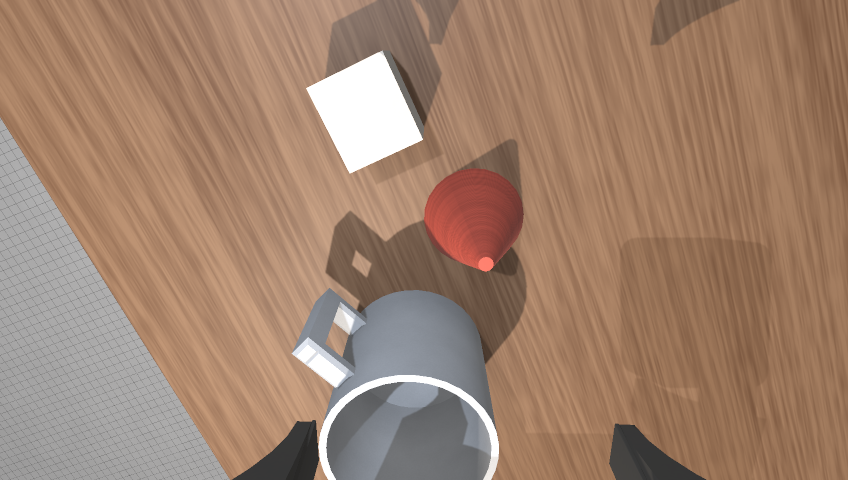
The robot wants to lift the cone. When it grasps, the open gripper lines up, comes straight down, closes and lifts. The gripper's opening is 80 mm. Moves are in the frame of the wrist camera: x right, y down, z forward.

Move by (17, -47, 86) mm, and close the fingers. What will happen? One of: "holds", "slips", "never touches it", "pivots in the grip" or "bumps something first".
never touches it
